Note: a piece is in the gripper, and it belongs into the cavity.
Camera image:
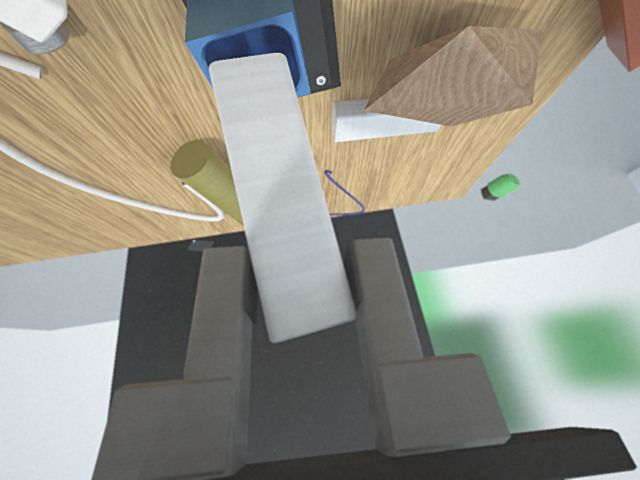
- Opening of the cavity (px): (255, 71)
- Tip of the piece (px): (251, 78)
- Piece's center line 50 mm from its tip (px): (291, 240)
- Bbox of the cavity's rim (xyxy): [196, 22, 303, 108]
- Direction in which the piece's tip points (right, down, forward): [-0.25, -0.96, 0.14]
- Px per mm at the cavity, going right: 3.2
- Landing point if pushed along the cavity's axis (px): (249, 56)
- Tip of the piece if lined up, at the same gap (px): (257, 92)
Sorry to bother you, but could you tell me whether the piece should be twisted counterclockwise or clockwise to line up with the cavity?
Counterclockwise
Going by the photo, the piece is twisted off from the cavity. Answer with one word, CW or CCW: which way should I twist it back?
CCW
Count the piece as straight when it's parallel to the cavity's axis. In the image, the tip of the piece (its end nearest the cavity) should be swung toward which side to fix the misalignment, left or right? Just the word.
right
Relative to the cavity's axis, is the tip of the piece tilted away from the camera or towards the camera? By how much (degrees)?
Towards, 12°
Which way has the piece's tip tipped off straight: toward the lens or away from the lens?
Toward the lens, by 12°.
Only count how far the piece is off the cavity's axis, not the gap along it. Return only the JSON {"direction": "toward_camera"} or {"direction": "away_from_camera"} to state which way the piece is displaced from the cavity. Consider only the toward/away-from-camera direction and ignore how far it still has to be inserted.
{"direction": "toward_camera"}
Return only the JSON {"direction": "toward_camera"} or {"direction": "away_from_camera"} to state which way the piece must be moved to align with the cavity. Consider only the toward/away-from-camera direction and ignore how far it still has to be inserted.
{"direction": "away_from_camera"}
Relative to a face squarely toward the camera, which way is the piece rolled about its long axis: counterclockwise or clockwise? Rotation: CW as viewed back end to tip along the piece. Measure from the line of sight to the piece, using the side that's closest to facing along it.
Clockwise
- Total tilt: 15°
